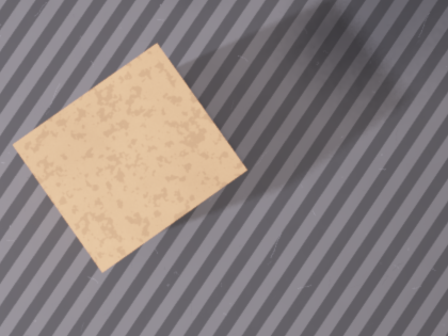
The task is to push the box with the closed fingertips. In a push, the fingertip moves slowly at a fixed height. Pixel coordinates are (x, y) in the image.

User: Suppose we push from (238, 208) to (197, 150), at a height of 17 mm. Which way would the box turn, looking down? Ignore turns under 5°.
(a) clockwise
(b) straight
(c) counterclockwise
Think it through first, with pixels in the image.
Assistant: In the image, it goes mostly up.
The center of mass is at (130, 161).
The push's line passes right of the center of mass.
Pushing up, right of the center of mass, turns it counterclockwise.
Answer: c
